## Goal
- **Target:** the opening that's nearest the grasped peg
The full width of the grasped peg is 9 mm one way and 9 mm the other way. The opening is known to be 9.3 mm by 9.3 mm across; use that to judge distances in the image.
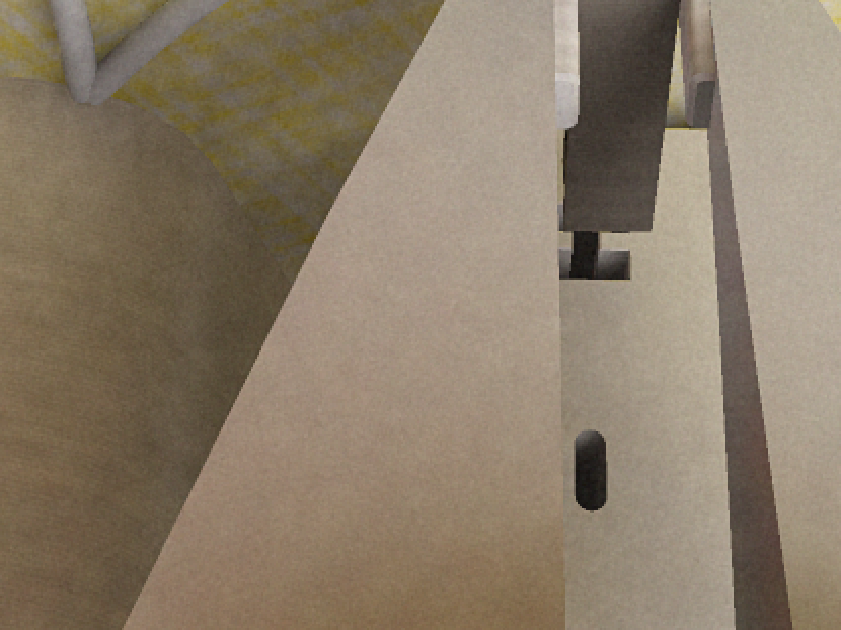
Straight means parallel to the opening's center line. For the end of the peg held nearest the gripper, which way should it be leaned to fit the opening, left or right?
right
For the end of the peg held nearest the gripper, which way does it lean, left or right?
left
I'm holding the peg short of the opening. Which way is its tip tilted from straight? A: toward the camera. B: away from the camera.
A
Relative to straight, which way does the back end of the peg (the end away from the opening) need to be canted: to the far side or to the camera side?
Camera side
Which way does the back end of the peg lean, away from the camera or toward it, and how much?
Away from the camera, 2 degrees.
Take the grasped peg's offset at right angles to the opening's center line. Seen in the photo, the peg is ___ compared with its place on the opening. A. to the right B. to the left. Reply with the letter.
A
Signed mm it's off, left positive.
-1.5 mm
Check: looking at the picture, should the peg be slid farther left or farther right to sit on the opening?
Farther left
